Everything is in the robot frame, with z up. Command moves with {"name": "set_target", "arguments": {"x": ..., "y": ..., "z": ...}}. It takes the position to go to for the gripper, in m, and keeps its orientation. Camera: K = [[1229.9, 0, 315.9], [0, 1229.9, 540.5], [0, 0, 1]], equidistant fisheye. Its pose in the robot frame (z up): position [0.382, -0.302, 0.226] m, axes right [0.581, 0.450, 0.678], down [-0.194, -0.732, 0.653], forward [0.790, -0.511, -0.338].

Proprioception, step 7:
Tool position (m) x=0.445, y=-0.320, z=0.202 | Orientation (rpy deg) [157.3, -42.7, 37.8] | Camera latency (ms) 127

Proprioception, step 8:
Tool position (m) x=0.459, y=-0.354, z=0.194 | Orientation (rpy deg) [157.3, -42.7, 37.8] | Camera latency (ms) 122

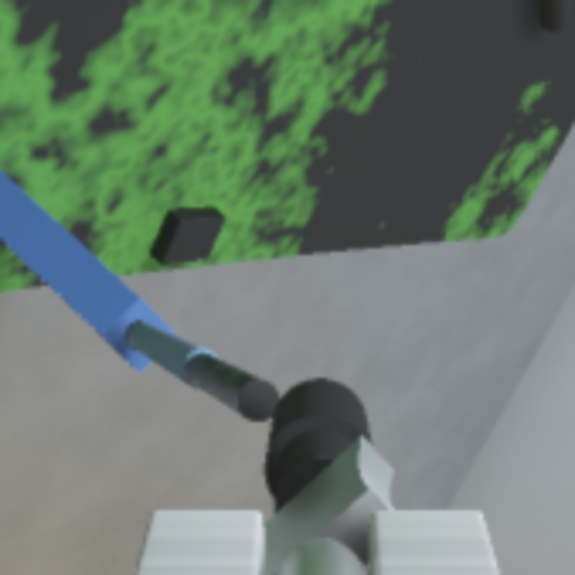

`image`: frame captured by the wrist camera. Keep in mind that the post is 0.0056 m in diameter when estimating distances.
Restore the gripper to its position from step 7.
{"name": "set_target", "arguments": {"x": 0.445, "y": -0.320, "z": 0.202}}
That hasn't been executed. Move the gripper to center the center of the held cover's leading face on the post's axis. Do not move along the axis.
{"name": "set_target", "arguments": {"x": 0.455, "y": -0.354, "z": 0.190}}
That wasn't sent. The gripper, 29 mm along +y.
{"name": "set_target", "arguments": {"x": 0.459, "y": -0.325, "z": 0.194}}
